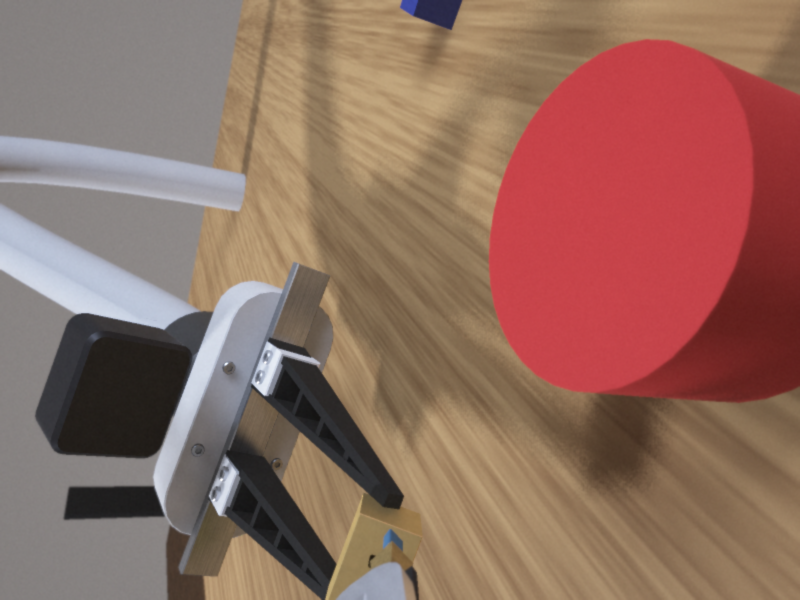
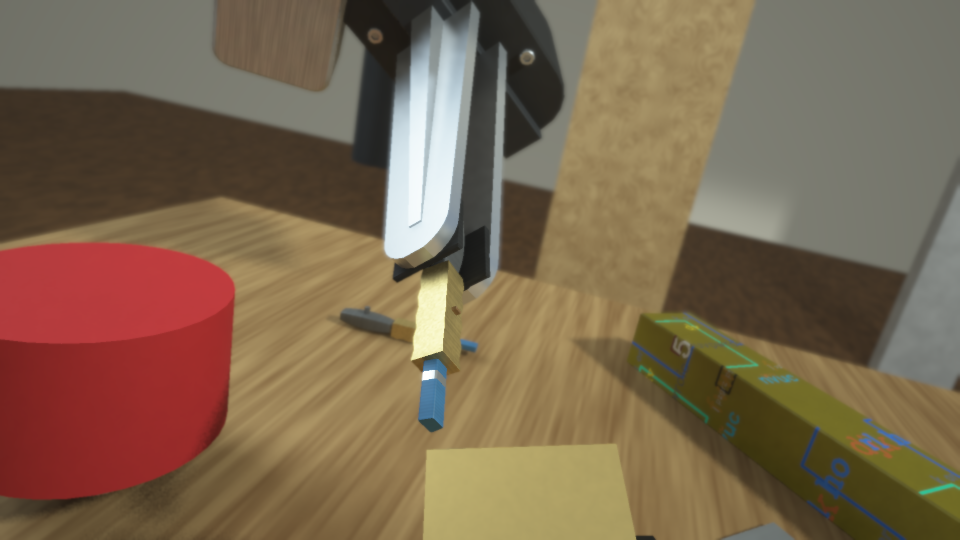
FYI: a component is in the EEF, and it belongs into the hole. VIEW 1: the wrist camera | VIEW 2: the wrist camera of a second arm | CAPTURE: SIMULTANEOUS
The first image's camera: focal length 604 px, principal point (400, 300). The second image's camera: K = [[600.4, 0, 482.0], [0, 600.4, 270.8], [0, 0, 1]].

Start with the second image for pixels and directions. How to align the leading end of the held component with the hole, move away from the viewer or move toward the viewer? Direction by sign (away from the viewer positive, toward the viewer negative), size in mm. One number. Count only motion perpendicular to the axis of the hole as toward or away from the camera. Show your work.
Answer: The second image: tip at (431, 424), hole at (496, 474)
The first image: tip at (392, 538), hole at (377, 563)
Let g be the gap along the axis, d the offset away from the second image's camera, and s the offset to the right in the second image
s ≈ -9.9 mm
In the second image it looks 7.8 mm out along the axis: 0.89 g - 0.45 d - 0.03 s = 7.8
In the first image it looks 2.9 mm across the axis (right is positive): 0.97 d - 0.25 s = 2.9
Solving: g = 8.7 mm, d = 0.4 mm
So: -0.4

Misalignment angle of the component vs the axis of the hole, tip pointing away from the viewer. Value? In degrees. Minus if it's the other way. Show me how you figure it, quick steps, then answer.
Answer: Tip at (431, 424)
30 mm back along its center line: (442, 287)
If it were straight, that would be at (436, 287)
The difference has a component of 0.3 px away from the viewer
At about 3.6 px/mm, that's 0.3 / 3.6 = 0.1 mm
Its back end leans asin(0.1 / 30) = 0° that way
So: 0

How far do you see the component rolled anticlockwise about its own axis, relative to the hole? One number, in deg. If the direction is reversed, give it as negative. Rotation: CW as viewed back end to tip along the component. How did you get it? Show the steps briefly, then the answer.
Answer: Across its tip, its midline runs from (423, 426) to (438, 422)
Matched to the hole, that would run from (422, 424) to (439, 424)
So it's rolled about 26° clockwise
So: -26

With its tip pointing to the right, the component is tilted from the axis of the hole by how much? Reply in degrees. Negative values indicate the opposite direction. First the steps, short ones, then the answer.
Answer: Tip at (431, 424)
30 mm back along its center line: (442, 287)
If it were straight, that would be at (436, 287)
The difference has a component of 5.7 px to the right
At about 5.2 px/mm, that's 5.7 / 5.2 = 1.1 mm
Its back end leans asin(1.1 / 30) = 2° that way, so its tip points to the left
So: -2
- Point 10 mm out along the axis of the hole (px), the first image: (376, 583)
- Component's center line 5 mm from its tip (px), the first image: (392, 548)
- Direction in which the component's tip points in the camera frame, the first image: [0.01, -0.02, 1.00]
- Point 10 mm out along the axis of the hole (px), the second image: (493, 415)
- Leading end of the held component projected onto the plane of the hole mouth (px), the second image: (429, 477)
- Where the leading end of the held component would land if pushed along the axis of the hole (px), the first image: (393, 524)
